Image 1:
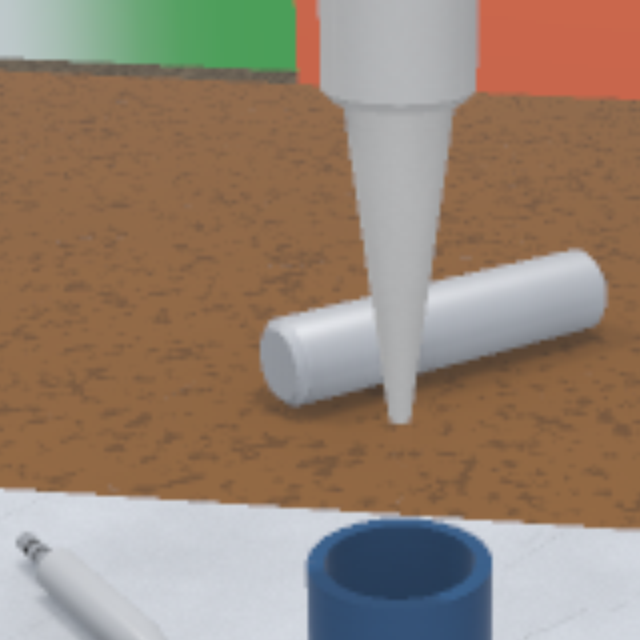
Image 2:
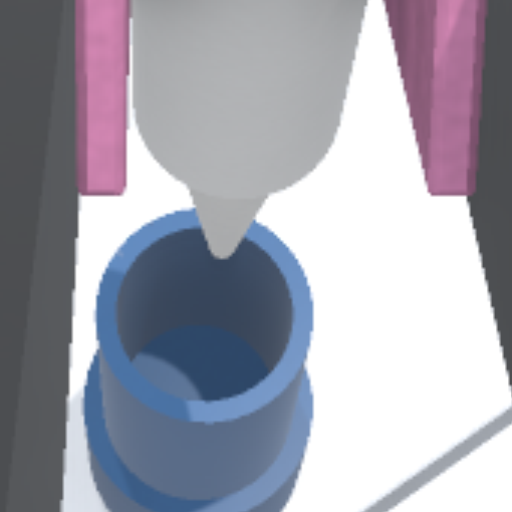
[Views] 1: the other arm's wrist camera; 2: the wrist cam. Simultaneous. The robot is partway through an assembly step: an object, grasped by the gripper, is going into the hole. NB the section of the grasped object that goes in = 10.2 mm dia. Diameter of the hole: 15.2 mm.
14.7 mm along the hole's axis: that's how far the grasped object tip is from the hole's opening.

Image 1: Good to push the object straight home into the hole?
Yes. It's lined up and straight, so slide it straight in.
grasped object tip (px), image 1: (399, 419)
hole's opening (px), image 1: (399, 560)
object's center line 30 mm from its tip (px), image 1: (398, 115)
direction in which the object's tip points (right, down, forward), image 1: [-0.01, 0.92, 0.39]
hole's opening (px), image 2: (204, 312)
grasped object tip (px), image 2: (222, 246)
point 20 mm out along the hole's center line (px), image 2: (209, 241)
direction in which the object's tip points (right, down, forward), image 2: [0.00, 0.46, 0.89]
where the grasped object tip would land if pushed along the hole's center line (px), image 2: (217, 298)
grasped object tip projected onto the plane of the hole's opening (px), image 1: (400, 552)
